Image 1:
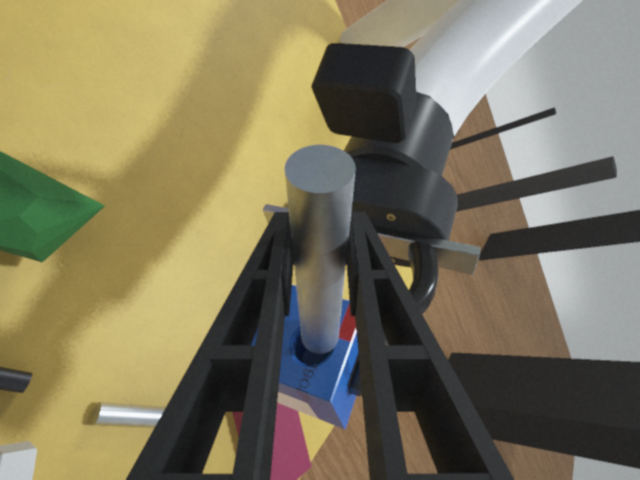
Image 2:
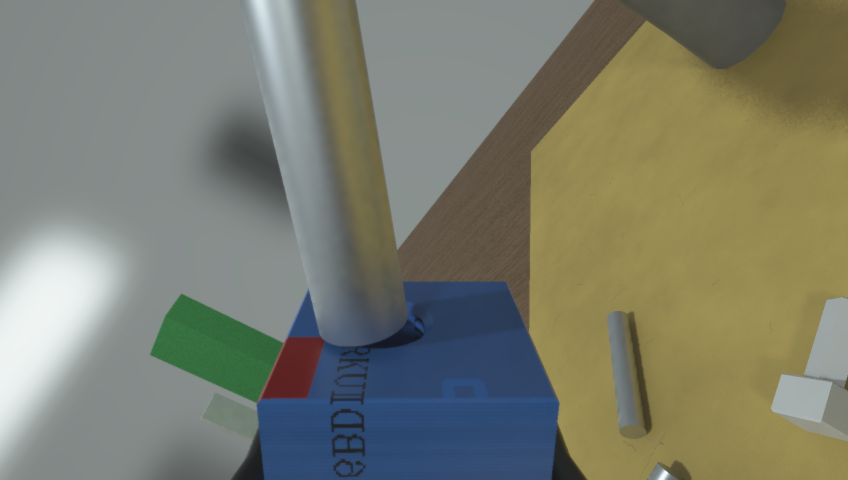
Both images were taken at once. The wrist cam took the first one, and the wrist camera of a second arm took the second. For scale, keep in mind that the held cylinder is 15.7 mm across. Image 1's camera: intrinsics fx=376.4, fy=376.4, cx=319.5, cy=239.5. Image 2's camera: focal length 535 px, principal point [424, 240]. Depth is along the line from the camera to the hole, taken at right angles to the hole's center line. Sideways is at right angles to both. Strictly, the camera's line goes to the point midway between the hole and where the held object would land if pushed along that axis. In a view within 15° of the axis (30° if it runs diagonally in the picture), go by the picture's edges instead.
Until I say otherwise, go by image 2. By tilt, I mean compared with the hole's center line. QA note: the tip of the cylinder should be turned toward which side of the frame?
Left
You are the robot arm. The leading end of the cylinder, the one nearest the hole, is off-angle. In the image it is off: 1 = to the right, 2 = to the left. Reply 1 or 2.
1
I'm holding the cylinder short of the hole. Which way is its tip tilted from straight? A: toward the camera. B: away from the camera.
B
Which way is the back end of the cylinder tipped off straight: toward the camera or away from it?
The back end is tipped toward the camera.
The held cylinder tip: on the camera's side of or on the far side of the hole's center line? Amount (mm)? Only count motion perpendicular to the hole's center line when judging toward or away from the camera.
Camera's side, 3.7 mm
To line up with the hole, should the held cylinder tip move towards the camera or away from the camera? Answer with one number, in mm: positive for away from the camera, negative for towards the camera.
3.7
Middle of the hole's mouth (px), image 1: [311, 343]
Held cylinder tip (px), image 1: [319, 335]
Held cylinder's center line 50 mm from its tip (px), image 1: [319, 272]
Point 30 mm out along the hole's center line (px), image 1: [297, 312]
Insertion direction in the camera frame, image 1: [0.16, 0.59, 0.79]
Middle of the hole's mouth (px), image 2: [379, 321]
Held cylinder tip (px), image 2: [363, 321]
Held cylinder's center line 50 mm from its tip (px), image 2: [301, 14]
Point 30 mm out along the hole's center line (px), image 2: [376, 158]
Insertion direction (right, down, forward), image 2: [-0.01, 0.95, 0.32]
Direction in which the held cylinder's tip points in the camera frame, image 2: [0.13, 0.92, 0.37]
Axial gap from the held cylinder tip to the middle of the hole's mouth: 2.0 mm
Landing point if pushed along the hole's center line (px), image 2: [363, 331]
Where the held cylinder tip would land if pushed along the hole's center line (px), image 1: [320, 337]
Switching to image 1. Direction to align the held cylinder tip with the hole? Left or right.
Left
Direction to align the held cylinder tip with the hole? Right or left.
Left
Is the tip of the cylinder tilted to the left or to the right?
The tip is tilted to the left.
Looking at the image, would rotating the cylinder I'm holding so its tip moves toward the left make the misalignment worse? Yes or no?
Yes
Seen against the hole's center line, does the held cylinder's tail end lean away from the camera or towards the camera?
Towards
